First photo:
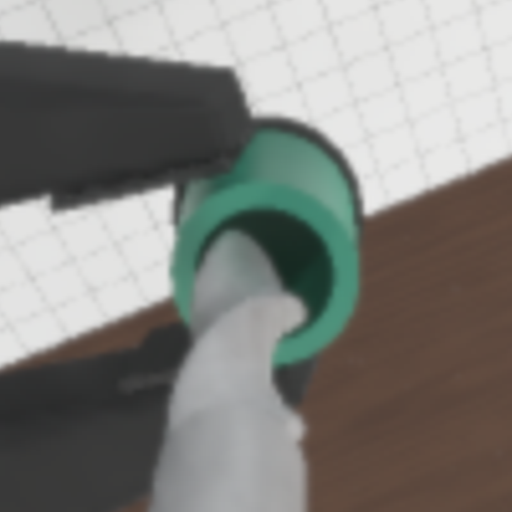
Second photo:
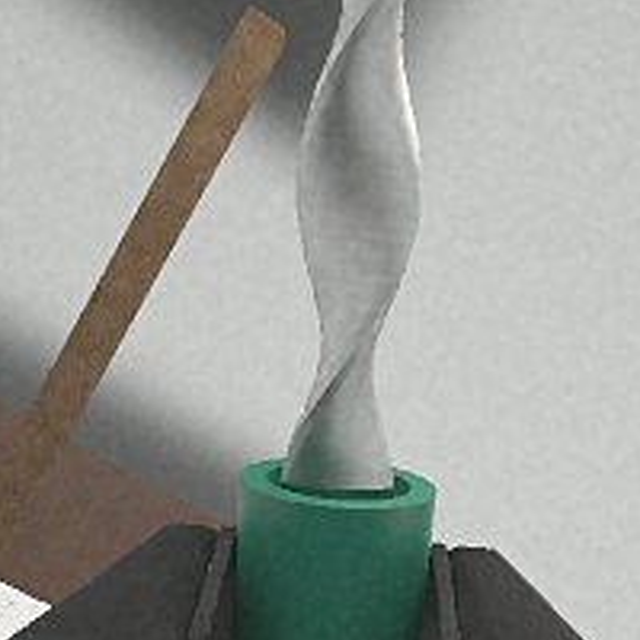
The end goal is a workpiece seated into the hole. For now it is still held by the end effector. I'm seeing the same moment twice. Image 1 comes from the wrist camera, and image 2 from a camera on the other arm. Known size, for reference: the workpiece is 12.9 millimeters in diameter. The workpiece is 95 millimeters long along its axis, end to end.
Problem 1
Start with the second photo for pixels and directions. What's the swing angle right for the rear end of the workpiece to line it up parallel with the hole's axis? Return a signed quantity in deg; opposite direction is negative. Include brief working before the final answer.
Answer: Leading end at [337, 482]
30 mm back along its center line: [358, 199]
If it were straight, that would be at [359, 199]
The difference has a component of 0.5 px left
At about 9.82 px/mm, that's 0.5 / 9.82 = 0.1 mm
Its rear end leans asin(0.1 / 30) = 0° that way
Answer: 0
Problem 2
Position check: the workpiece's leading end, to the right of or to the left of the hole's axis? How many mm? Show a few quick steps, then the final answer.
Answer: Leading end at [337, 482], hole at [339, 480]
Gap along the axis ≈ 0.2 mm
Pushed straight in, it lands at [337, 484]
Its miss has a component of 1.8 px left
Scale that way ≈ 8.86 px/mm
Offset = 1.8 / 8.86 = 0.2 mm
Answer: 0.2 mm left
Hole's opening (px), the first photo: [264, 276]
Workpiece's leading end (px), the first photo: [251, 279]
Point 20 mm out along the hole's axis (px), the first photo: [261, 335]
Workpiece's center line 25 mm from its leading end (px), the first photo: [243, 355]
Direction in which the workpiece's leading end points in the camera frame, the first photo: [-0.06, -0.50, 0.86]
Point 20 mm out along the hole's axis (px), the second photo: [353, 300]
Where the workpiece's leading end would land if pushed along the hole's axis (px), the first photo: [251, 278]
